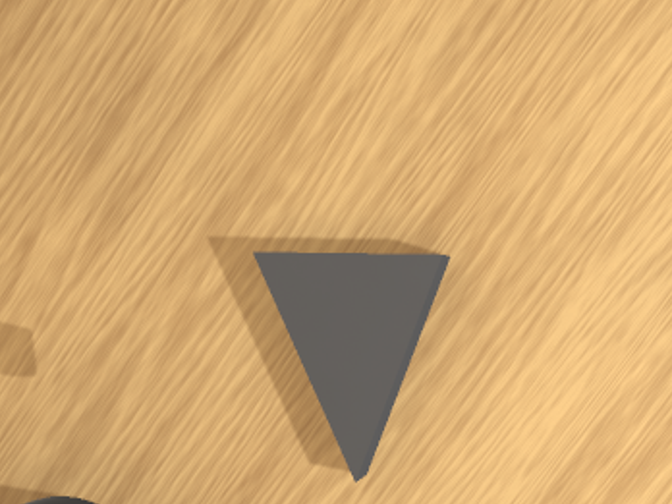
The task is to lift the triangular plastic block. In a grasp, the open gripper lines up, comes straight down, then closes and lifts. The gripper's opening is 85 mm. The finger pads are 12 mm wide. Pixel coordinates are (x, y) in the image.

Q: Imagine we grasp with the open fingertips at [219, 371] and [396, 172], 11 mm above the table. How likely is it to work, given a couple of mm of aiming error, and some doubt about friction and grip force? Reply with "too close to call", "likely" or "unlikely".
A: too close to call
